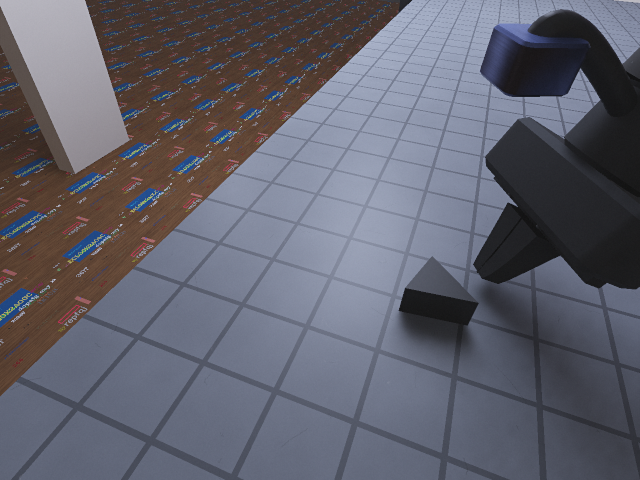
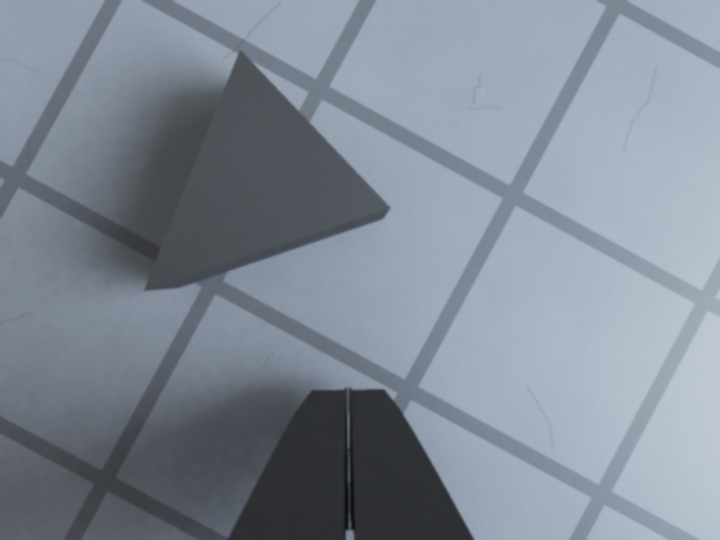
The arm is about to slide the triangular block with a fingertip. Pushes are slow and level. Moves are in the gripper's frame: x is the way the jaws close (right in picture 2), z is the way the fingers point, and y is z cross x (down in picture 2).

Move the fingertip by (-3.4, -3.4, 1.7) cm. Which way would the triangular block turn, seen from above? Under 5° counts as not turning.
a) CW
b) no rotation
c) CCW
a

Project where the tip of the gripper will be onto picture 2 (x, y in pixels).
(176, 238)
